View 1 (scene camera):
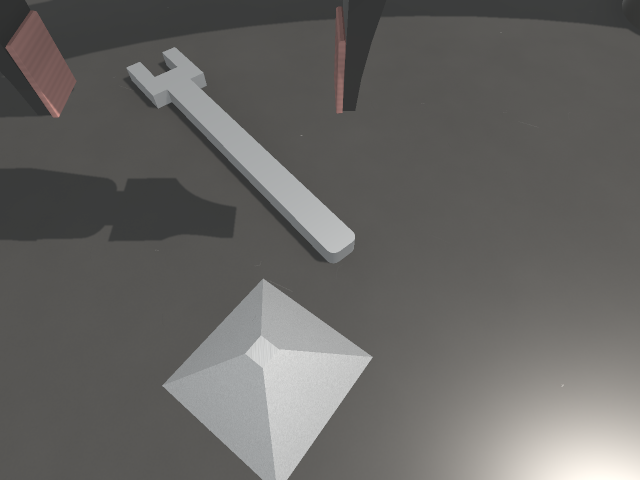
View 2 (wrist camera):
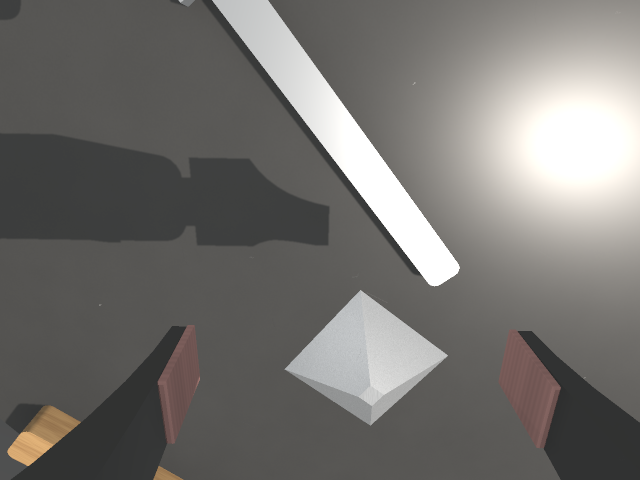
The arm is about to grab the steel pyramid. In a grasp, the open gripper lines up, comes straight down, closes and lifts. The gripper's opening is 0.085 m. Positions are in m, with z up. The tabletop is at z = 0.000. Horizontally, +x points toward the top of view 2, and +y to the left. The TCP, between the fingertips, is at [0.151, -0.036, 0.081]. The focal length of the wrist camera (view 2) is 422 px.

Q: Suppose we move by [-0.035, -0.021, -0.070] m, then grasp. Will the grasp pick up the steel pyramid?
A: No
